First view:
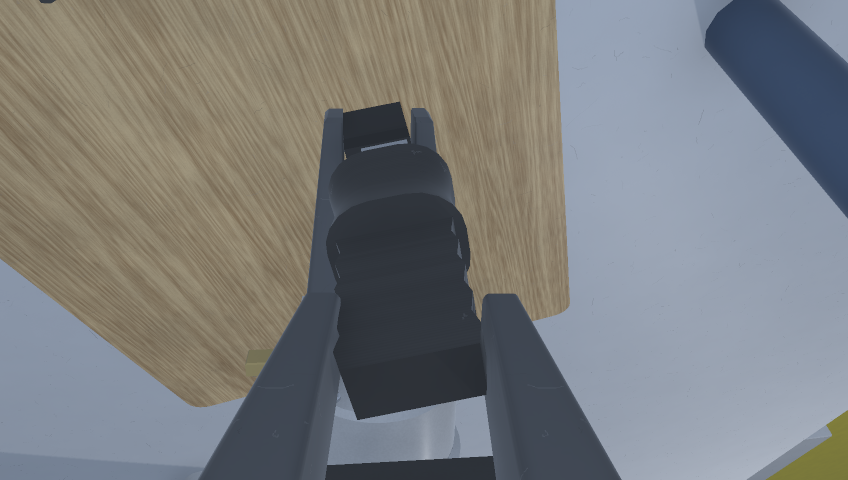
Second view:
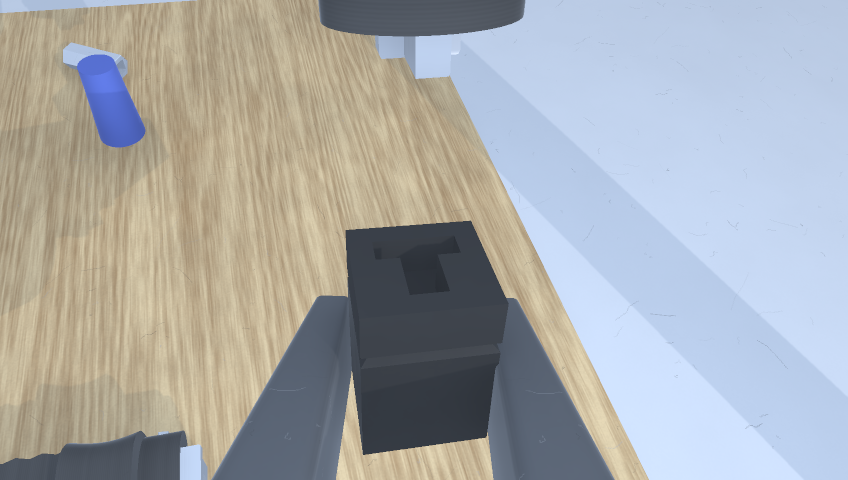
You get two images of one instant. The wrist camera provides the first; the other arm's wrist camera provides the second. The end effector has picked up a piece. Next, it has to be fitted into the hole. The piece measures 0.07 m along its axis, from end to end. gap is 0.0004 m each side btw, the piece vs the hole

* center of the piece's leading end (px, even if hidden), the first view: (388, 163)
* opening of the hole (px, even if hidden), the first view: (383, 172)
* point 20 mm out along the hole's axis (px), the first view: (389, 207)
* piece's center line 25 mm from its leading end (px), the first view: (395, 218)
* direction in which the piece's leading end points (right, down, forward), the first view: [-0.11, -0.57, 0.81]
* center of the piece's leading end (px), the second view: (423, 62)
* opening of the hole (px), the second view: (421, 264)
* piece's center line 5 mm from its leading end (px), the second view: (424, 23)
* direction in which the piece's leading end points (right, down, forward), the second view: [-0.01, 0.80, 0.61]
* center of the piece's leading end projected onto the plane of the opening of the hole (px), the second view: (417, 207)
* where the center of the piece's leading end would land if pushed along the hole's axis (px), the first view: (381, 126)
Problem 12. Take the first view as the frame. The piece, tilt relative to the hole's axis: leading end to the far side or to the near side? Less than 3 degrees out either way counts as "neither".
neither
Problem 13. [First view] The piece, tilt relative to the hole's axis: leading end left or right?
right
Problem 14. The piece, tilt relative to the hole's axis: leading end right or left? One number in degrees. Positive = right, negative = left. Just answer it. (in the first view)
2
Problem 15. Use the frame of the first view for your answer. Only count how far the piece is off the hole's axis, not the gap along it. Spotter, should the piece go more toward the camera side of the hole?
No
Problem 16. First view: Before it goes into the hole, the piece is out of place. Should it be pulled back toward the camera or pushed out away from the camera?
Pushed out
